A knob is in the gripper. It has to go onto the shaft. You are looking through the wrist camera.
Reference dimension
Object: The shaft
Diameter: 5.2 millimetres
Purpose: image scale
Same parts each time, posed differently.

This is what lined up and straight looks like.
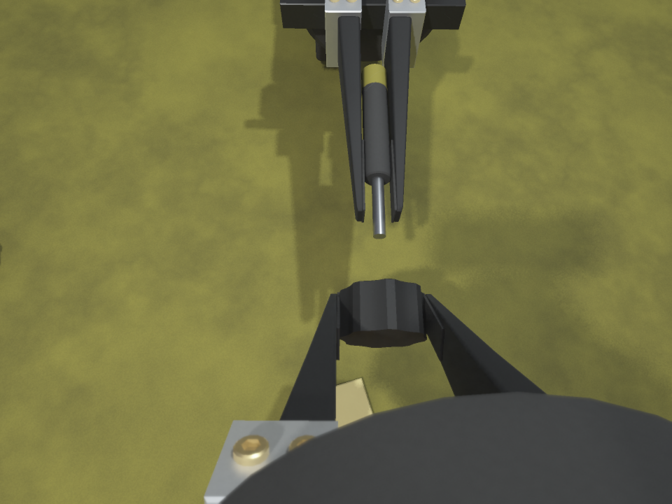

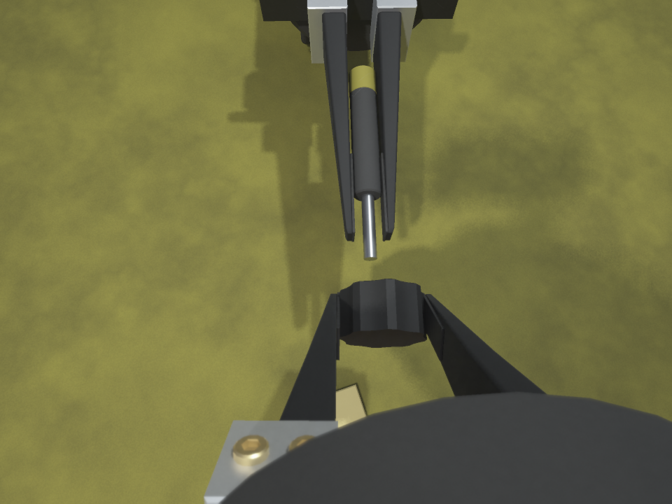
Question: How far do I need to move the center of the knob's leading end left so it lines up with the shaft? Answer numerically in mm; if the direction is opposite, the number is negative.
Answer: 3.6
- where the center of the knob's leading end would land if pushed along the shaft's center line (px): (379, 259)

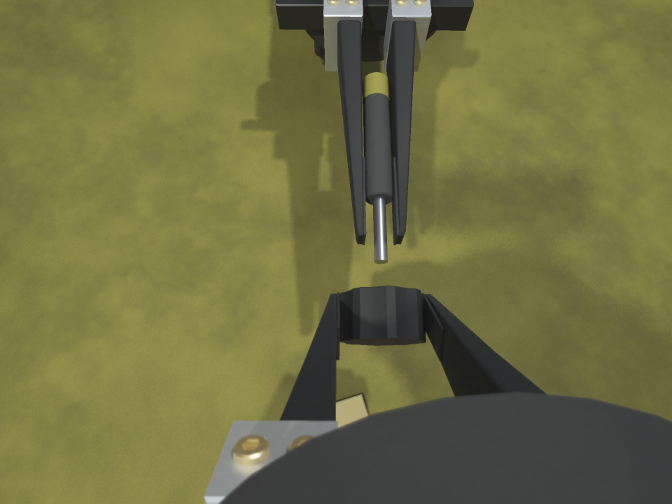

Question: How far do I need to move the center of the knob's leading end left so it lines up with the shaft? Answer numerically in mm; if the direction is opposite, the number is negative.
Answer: -0.2
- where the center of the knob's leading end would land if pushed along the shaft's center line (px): (380, 263)

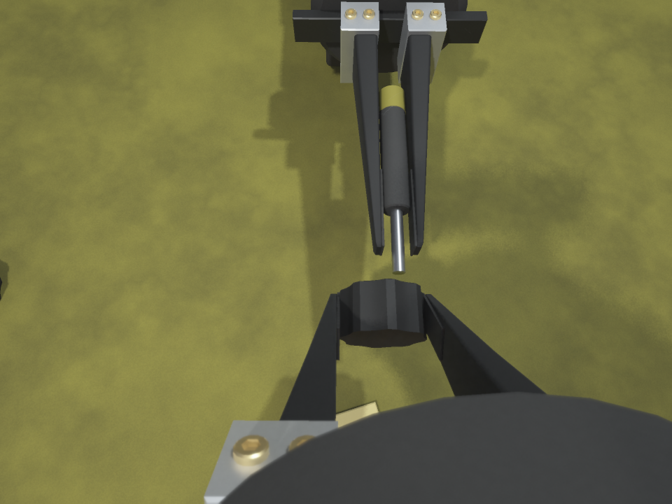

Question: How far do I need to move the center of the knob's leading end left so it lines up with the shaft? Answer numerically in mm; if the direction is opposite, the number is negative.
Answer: -6.9
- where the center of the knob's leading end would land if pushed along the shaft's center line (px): (380, 271)

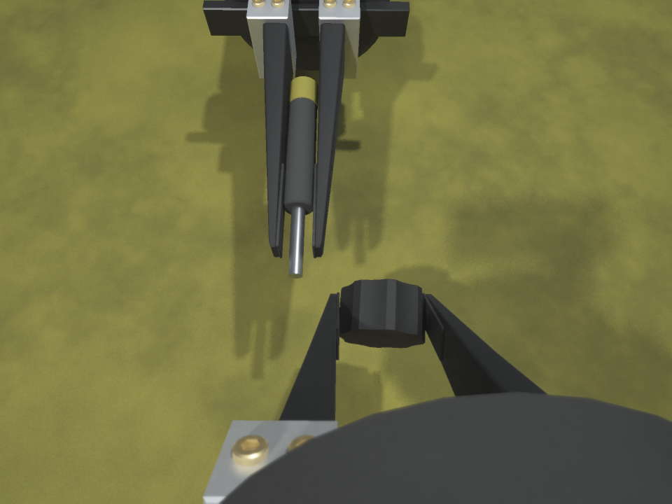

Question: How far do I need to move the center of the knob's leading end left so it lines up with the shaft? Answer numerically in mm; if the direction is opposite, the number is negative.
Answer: 31.8
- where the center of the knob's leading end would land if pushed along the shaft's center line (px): (382, 289)

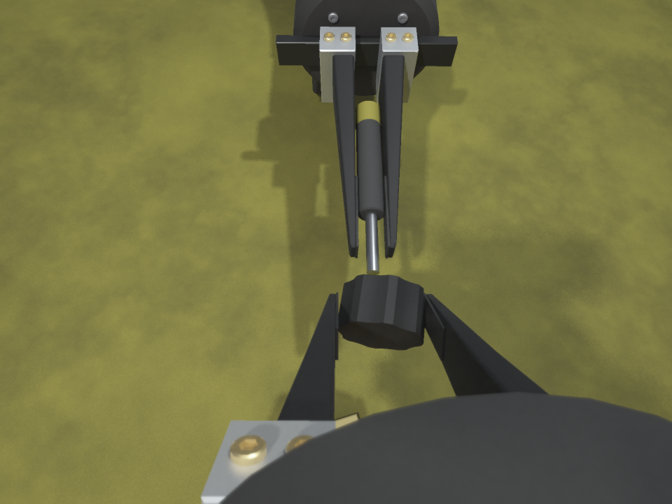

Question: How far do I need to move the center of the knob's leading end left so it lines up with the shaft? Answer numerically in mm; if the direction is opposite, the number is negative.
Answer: 4.3
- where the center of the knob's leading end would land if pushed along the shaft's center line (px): (383, 268)
